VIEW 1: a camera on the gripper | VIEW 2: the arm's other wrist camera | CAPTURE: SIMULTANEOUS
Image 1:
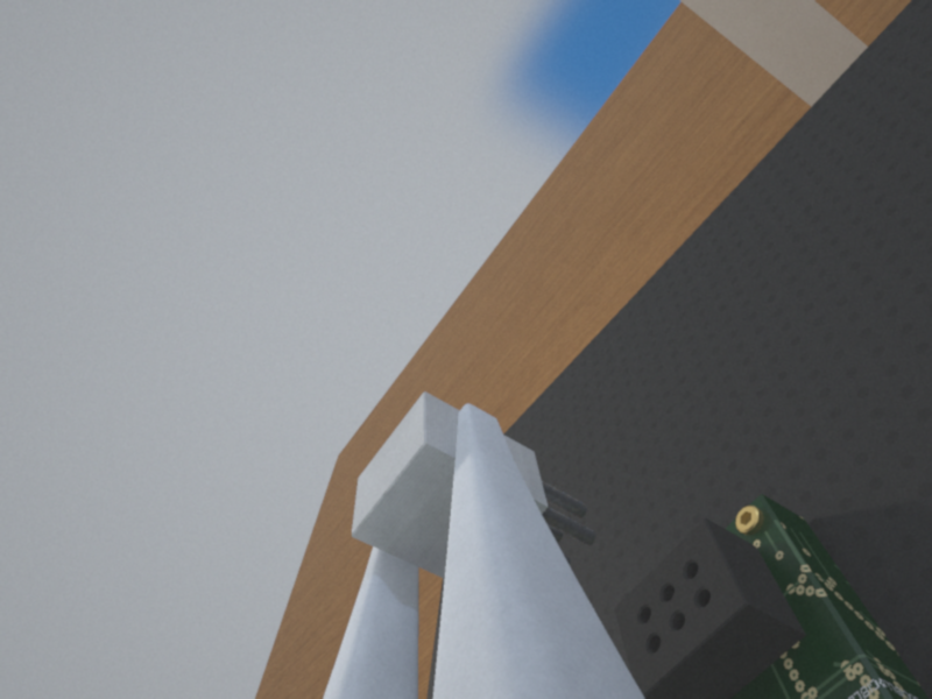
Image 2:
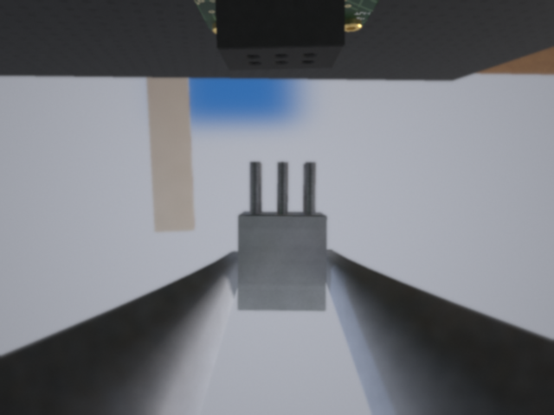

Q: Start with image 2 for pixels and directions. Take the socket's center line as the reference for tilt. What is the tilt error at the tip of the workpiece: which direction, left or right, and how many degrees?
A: Right, 2°

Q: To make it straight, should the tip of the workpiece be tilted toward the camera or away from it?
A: The tip should be tilted 3° toward the camera.

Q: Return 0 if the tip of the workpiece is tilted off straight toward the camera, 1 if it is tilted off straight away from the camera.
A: 1
